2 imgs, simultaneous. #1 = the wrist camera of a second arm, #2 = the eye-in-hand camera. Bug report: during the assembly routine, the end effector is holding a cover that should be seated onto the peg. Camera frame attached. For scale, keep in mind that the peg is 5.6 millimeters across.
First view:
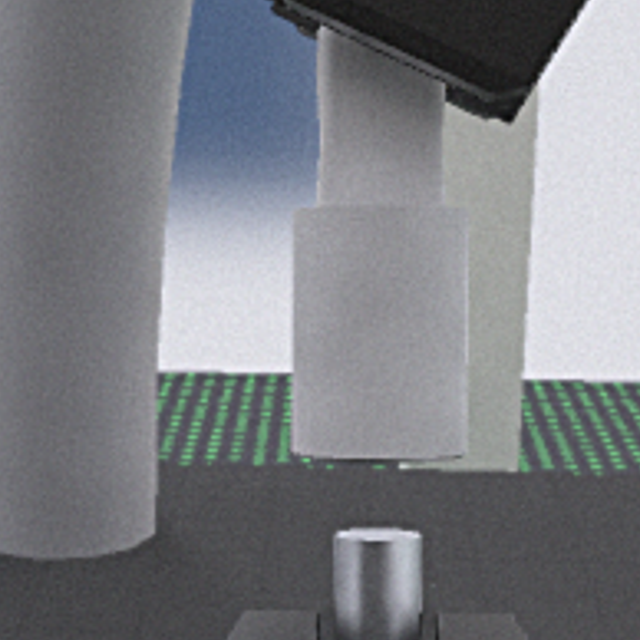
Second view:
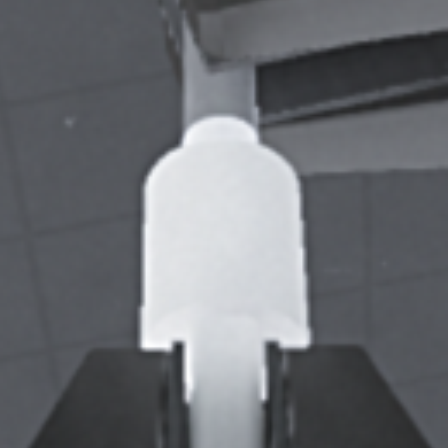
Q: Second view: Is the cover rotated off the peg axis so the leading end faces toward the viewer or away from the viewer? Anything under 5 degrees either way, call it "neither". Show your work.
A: Leading end at x=222, y=191
20 mm back along its center line: x=226, y=399
If it were straight, that would be at x=226, y=399
The difference has a component of 0.0 px toward the viewer
At about 9.17 px/mm, that's 0.0 / 9.17 = 0.0 mm
Its rear end leans asin(0.0 / 20) = 0° that way
Answer: neither

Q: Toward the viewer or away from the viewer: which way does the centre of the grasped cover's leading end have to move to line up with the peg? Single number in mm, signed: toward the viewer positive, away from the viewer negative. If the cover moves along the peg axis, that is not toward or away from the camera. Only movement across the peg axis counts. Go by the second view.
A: 0.0

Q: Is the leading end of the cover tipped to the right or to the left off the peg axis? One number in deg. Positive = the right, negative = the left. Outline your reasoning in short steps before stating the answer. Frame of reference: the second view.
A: Leading end at x=222, y=191
20 mm back along its center line: x=226, y=399
If it were straight, that would be at x=226, y=399
The difference has a component of 0.0 px to the right
At about 14.76 px/mm, that's 0.0 / 14.76 = 0.0 mm
Its rear end leans asin(0.0 / 20) = 0° that way
Answer: 0
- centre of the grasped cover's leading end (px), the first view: x=378, y=455
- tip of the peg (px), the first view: x=378, y=534
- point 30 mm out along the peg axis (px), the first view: x=381, y=74
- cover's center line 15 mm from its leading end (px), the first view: x=380, y=226
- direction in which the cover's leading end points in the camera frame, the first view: [0.00, 1.00, 0.09]
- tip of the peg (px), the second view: x=221, y=143
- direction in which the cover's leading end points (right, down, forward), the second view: [0.05, -0.70, 0.71]
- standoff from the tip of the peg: 5.3 mm
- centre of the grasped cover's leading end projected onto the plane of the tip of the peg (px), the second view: x=221, y=143
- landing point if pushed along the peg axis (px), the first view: x=378, y=534
